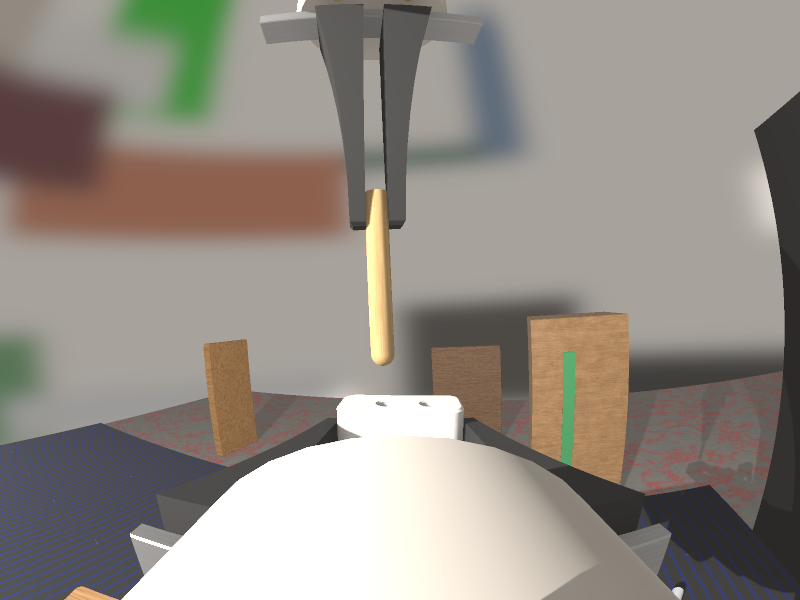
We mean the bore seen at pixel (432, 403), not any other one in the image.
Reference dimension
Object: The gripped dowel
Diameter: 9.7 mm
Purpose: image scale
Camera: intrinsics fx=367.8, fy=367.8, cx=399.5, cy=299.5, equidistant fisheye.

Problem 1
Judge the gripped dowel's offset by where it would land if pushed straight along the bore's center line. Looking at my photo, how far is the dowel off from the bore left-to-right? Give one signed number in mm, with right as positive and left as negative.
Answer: -20.8 mm

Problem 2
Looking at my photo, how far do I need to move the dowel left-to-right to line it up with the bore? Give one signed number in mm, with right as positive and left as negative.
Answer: +20.8 mm

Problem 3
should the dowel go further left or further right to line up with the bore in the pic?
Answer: further right

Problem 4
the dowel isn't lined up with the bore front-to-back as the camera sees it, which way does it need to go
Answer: back, away from the camera

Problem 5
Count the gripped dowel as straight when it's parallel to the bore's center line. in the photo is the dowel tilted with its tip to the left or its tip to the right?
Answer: right

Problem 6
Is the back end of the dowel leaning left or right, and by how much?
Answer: Left, 2°

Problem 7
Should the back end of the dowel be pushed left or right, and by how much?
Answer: Right, 2°
